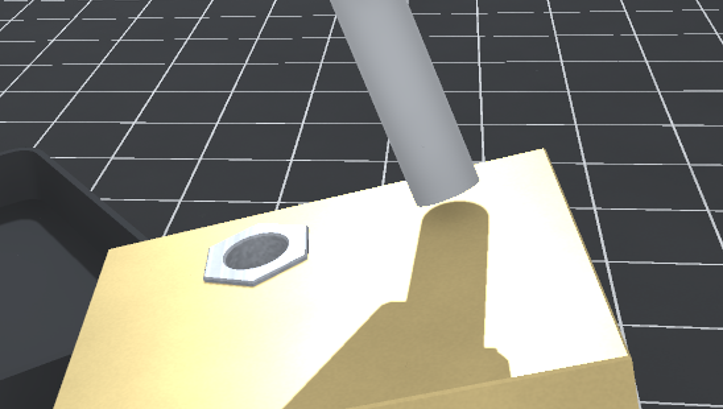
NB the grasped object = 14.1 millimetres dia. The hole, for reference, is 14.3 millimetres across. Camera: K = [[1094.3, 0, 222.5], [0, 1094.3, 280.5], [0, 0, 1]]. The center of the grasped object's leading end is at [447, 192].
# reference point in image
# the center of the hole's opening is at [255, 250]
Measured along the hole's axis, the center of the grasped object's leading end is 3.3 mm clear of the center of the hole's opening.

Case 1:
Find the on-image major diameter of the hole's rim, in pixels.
65

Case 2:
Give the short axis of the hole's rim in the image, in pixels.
29

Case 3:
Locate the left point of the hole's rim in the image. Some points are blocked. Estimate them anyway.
[224, 259]

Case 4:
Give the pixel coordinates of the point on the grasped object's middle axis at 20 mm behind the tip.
[411, 104]

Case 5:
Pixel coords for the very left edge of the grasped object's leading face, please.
[416, 205]

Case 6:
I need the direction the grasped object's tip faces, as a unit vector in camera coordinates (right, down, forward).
[0.42, 0.89, 0.20]

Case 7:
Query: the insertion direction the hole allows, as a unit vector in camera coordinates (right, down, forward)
[0.29, 0.83, 0.47]

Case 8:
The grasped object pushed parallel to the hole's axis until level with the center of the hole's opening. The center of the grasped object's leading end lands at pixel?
[450, 205]

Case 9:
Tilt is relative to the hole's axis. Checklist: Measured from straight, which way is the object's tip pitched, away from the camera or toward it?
The tip is pitched 16° toward the camera.

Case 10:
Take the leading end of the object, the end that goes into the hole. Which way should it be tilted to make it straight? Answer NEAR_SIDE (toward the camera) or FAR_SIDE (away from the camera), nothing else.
FAR_SIDE

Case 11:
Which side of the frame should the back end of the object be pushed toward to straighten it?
Right

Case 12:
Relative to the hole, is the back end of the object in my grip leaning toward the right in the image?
No

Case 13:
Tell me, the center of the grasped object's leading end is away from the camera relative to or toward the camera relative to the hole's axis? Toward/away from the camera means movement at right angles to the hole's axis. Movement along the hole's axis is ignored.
toward

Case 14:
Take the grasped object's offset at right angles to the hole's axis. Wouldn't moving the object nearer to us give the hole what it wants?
No

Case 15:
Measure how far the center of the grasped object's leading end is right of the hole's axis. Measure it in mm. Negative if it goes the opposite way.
+42.8

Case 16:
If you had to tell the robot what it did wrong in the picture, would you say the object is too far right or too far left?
I'd say it's too far right.
